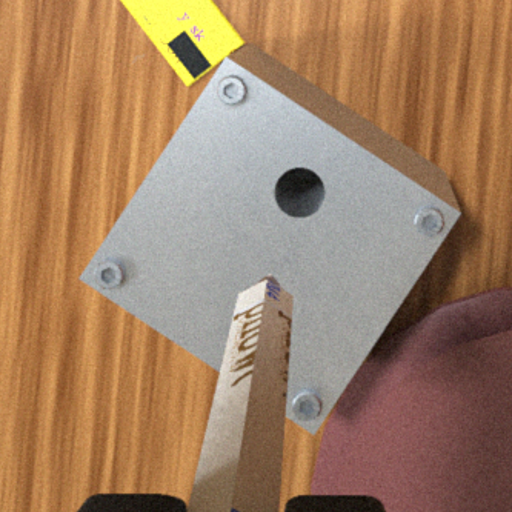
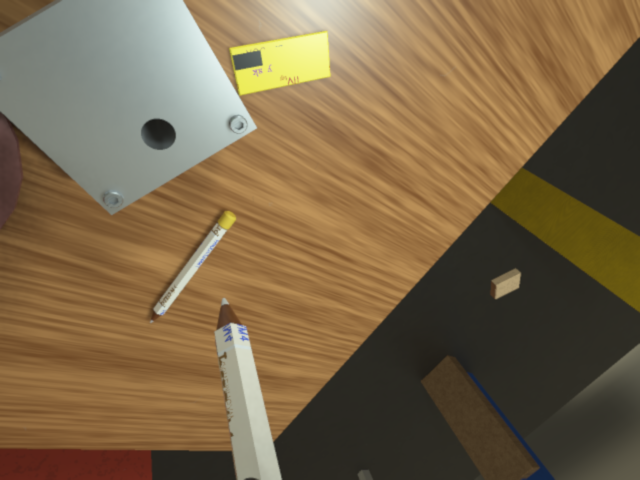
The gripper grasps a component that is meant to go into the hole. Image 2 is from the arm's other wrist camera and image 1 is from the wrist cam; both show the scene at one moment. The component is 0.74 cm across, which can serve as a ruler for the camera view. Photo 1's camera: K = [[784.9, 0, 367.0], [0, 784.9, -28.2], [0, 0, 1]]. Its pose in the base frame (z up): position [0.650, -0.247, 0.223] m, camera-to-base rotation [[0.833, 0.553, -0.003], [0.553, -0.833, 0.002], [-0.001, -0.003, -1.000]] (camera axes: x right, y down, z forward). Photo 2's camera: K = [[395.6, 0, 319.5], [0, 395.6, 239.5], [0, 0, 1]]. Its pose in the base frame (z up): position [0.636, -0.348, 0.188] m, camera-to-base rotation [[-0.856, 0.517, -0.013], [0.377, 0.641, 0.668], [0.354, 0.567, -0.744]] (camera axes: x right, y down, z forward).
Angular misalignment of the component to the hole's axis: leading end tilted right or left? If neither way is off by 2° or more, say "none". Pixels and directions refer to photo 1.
left

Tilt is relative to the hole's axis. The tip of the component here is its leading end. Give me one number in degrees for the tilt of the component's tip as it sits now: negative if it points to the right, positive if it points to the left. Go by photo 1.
+4°

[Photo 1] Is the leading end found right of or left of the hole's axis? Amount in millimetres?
right, 3.3 mm

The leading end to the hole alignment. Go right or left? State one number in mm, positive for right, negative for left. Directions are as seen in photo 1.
-3.3

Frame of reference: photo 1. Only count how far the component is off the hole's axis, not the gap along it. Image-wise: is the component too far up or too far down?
Too far up

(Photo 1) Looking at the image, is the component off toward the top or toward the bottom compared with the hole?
It's off toward the top of the image.
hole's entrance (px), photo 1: [299, 192]
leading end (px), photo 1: [270, 276]
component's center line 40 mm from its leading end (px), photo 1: [241, 472]
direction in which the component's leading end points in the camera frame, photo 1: [-0.07, 0.00, 1.00]
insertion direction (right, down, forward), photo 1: [0.00, 0.00, 1.00]
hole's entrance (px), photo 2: [158, 134]
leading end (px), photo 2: [223, 299]
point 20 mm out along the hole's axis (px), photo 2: [161, 157]
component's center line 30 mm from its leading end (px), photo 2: [247, 424]
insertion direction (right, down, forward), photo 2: [-0.35, -0.57, 0.74]
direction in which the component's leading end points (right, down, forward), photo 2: [-0.32, -0.62, 0.72]
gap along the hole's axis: 81.6 mm
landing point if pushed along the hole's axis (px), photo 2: [186, 154]
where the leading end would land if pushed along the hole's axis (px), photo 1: [313, 142]

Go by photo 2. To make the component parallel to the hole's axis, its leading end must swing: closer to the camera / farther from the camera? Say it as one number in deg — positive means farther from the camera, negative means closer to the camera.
3

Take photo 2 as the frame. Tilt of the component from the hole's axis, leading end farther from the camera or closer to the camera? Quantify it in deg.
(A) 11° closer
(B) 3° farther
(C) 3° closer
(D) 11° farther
C
